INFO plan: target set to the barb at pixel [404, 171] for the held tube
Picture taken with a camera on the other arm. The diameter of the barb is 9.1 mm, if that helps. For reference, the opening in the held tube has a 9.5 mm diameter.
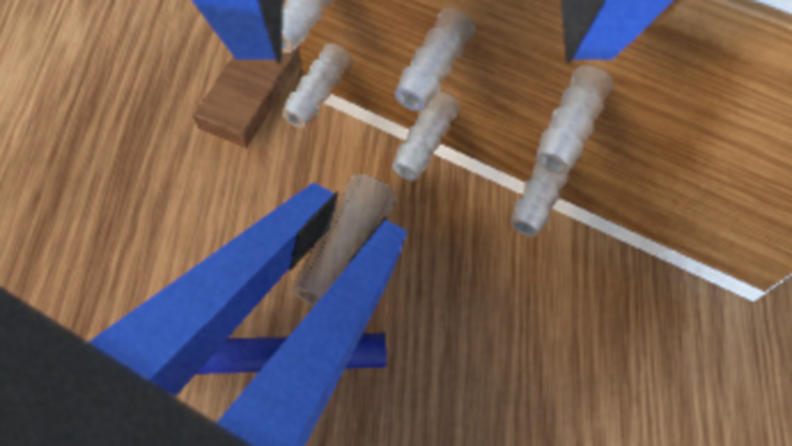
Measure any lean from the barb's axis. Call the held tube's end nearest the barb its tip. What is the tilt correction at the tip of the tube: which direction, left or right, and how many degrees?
Right, 2.5°
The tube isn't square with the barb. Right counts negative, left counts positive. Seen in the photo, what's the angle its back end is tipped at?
-2.5°
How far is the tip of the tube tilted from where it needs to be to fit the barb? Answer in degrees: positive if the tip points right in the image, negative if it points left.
-2.5°
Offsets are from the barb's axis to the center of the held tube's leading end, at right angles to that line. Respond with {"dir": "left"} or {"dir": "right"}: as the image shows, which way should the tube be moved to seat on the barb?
{"dir": "right"}
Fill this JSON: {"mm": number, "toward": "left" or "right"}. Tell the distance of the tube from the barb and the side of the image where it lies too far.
{"mm": 4.7, "toward": "left"}
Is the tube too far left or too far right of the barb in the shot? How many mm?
Left, 4.7 mm
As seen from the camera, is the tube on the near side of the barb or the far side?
far
